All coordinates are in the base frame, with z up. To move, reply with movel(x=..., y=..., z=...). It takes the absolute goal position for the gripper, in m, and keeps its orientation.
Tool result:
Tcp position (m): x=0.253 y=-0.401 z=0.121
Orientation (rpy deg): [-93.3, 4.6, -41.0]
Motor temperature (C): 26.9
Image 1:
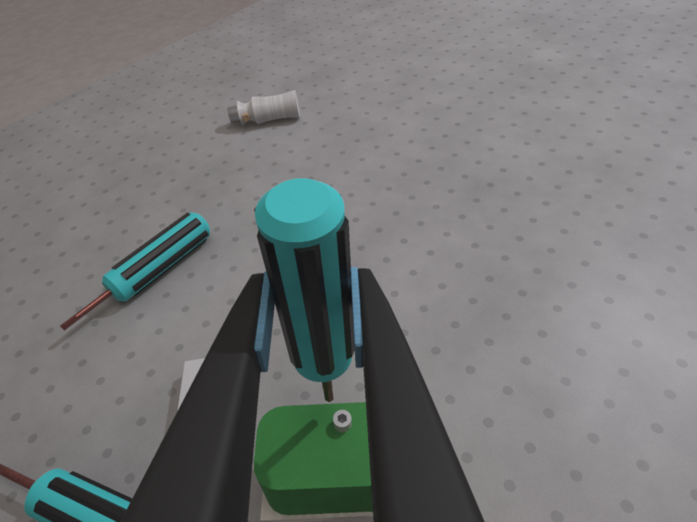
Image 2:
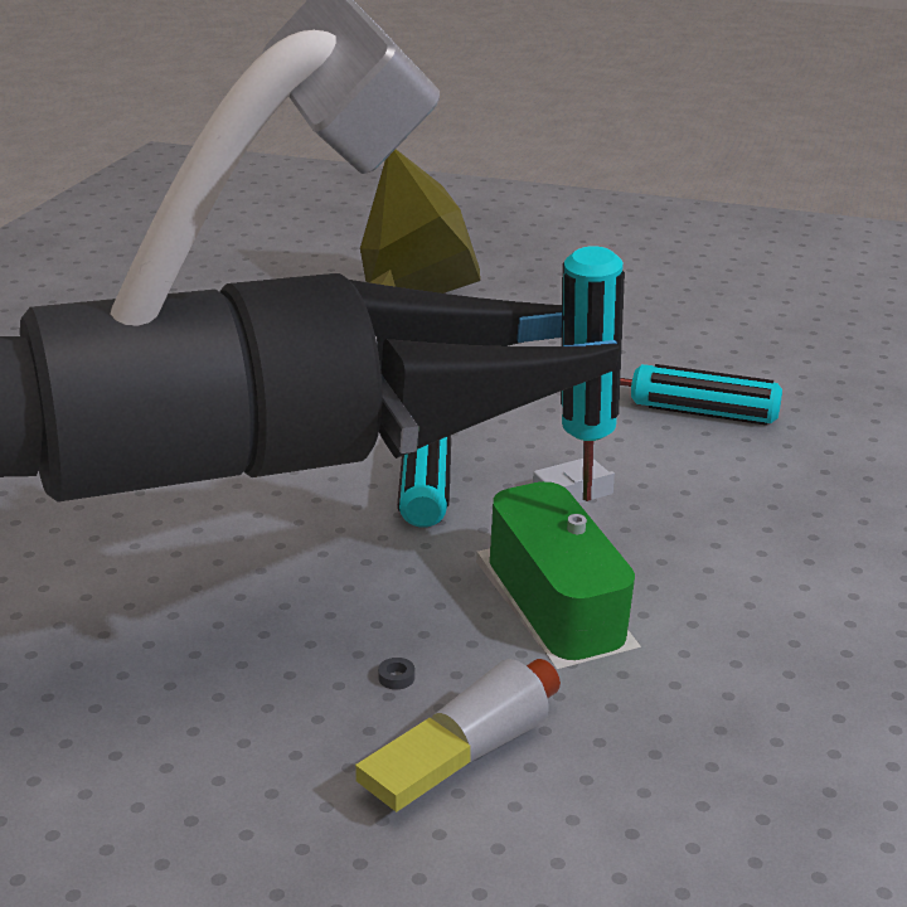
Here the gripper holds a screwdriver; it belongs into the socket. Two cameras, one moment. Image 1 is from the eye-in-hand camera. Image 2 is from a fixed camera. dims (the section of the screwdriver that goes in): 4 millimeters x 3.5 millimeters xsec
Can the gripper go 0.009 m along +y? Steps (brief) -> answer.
Now at x=0.253 y=-0.401 z=0.121
Move by x=0.000 y=0.009 z=0.000
x: 0.253 + 0.000 = 0.253
y: -0.401 + 0.009 = -0.392
z: 0.121 + 0.000 = 0.121
=> movel(x=0.253, y=-0.392, z=0.121)

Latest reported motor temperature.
26.9 C
